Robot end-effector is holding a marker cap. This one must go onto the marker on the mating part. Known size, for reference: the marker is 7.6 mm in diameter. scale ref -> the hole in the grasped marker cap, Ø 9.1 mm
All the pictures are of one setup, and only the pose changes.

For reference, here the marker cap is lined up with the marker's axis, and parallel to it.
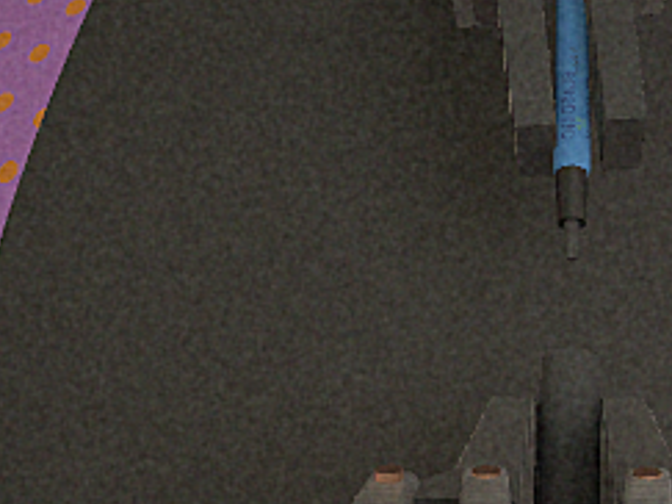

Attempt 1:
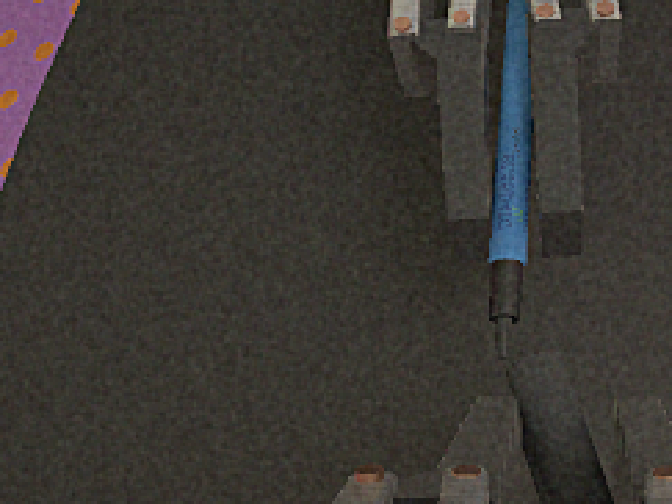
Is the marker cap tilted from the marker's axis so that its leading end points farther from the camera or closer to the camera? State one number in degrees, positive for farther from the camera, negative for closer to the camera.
0.0
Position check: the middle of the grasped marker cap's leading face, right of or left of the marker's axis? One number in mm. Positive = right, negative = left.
7
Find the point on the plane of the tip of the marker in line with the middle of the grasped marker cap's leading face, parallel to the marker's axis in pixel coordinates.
(533, 352)
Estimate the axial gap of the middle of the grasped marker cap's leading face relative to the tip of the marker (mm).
2 mm

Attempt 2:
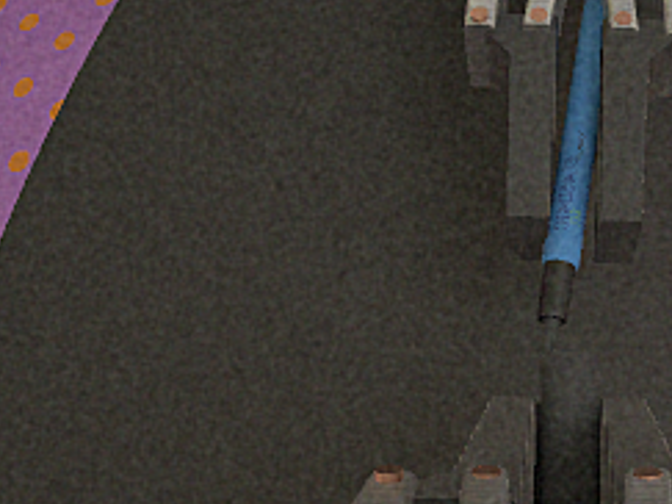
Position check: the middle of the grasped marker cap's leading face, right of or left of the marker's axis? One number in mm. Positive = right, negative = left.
5
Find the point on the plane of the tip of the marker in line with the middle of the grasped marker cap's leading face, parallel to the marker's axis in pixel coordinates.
(571, 353)
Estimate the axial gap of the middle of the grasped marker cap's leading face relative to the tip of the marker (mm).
1 mm

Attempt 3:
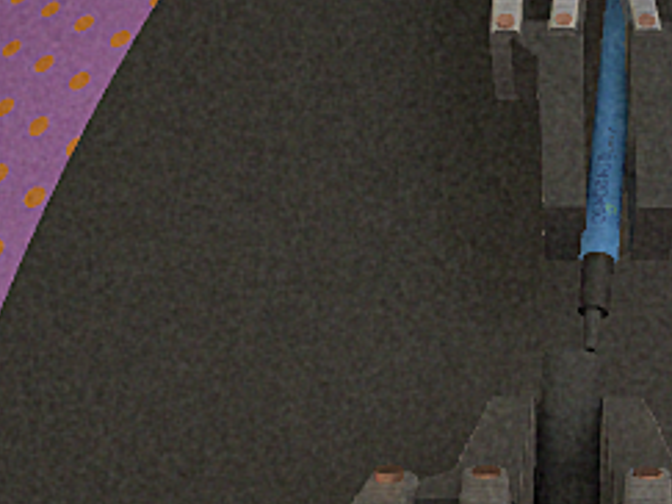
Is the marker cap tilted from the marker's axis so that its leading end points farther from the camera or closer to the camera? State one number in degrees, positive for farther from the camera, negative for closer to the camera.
-5.4
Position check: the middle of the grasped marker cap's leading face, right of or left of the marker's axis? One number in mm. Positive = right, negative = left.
-4
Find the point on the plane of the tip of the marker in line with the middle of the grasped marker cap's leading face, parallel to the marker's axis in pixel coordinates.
(571, 348)
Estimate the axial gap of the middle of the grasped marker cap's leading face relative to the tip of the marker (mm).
2 mm

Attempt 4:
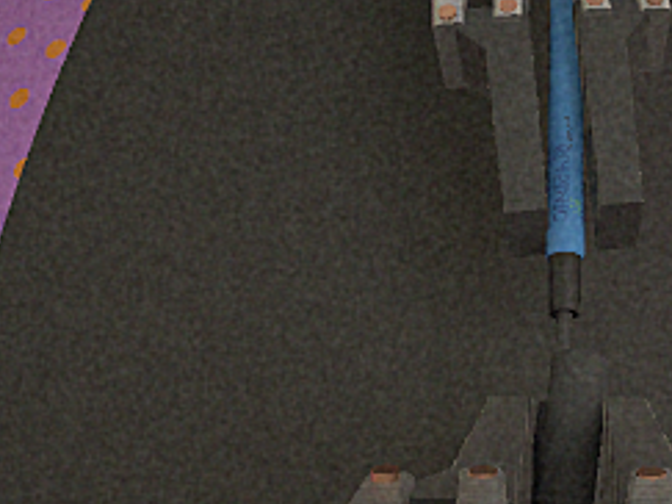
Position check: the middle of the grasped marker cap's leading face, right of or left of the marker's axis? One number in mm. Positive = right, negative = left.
4
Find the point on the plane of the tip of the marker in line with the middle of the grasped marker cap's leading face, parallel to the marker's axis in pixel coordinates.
(581, 354)
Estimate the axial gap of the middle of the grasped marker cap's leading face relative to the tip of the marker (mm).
1 mm

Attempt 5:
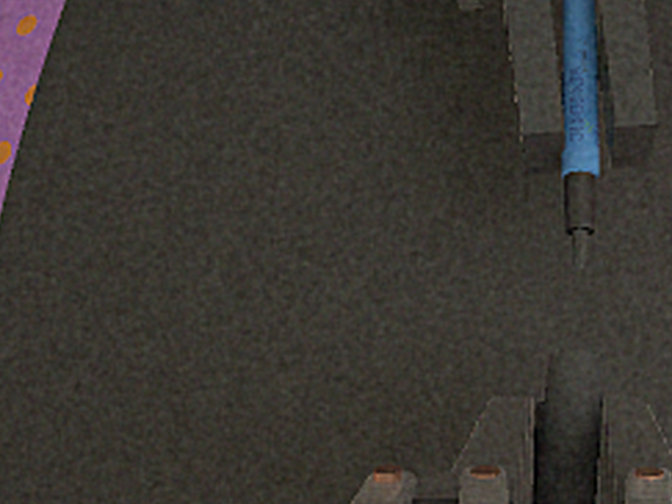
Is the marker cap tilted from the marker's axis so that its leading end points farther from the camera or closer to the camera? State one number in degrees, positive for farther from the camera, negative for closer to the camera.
9.2
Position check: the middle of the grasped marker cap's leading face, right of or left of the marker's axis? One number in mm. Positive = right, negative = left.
0
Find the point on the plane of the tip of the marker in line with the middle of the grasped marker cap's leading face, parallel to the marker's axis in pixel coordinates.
(577, 267)
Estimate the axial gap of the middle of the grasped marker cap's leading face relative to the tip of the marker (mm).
21 mm

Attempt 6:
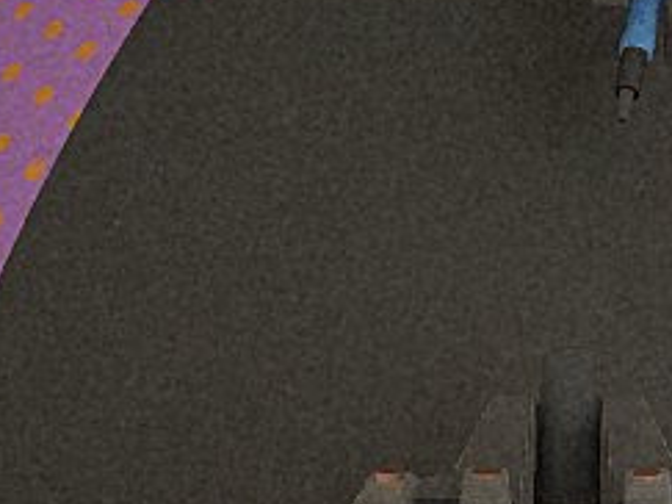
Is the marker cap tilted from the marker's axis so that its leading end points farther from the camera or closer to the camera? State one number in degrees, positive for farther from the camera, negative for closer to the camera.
5.5
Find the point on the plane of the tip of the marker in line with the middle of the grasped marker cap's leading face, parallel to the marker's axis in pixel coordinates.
(622, 112)
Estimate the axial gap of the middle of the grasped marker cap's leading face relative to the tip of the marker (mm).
68 mm

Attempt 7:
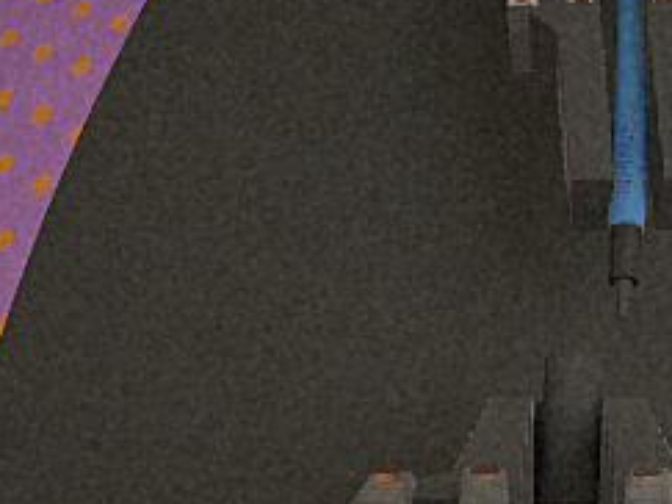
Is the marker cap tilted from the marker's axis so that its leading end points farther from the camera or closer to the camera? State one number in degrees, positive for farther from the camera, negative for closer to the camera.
-4.3
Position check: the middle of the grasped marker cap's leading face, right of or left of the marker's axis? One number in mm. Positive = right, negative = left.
-10
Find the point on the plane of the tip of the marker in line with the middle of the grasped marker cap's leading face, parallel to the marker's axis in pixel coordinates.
(577, 315)
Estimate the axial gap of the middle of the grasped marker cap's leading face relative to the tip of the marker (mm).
10 mm
